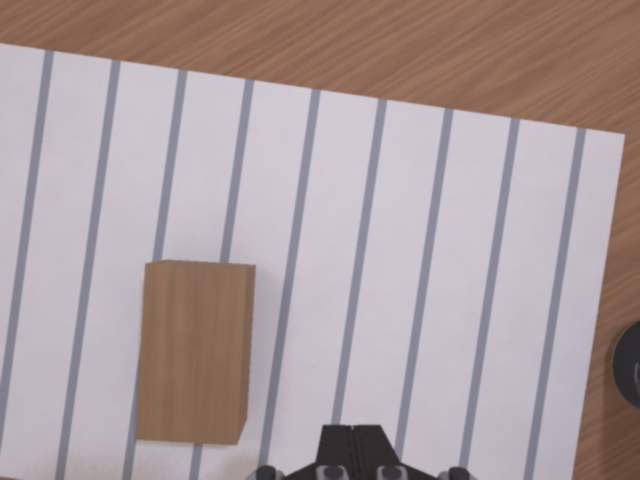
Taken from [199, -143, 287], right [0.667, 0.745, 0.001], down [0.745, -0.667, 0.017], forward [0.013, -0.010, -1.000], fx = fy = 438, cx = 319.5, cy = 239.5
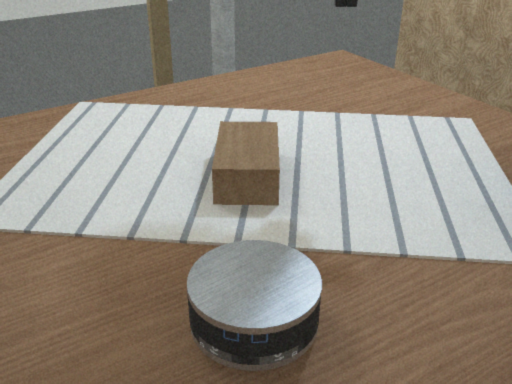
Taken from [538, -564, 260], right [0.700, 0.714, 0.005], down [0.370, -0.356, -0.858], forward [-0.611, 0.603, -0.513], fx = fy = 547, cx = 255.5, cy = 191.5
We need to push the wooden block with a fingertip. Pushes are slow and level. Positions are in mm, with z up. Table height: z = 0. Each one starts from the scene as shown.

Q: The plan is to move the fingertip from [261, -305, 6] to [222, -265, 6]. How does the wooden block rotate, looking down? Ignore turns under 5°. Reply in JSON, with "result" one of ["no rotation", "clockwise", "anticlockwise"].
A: {"result": "no rotation"}

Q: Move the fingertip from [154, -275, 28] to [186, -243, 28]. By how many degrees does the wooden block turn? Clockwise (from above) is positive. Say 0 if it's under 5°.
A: 16

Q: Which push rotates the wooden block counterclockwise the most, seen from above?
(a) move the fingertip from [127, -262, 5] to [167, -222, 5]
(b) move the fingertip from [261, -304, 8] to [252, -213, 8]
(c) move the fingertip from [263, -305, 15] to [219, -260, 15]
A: (b)

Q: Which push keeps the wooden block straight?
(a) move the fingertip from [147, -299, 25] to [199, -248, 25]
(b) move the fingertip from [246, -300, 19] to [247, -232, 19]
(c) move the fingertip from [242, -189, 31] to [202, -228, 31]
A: (a)
